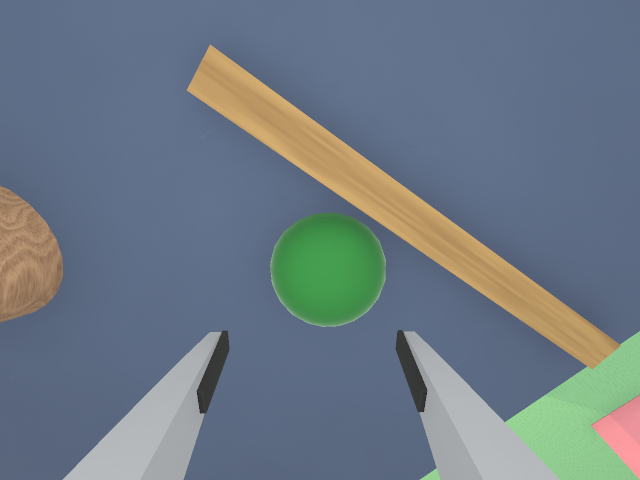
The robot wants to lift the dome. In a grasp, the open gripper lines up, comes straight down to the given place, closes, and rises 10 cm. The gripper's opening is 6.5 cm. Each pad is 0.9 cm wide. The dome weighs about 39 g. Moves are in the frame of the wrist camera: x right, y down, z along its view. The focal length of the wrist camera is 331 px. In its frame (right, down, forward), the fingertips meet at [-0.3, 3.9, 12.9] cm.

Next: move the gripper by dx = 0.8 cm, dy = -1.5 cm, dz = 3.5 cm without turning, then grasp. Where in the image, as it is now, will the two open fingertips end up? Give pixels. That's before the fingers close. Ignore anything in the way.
[264, 287] and [395, 287]

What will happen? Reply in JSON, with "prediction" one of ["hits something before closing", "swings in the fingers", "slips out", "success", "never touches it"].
{"prediction": "slips out"}
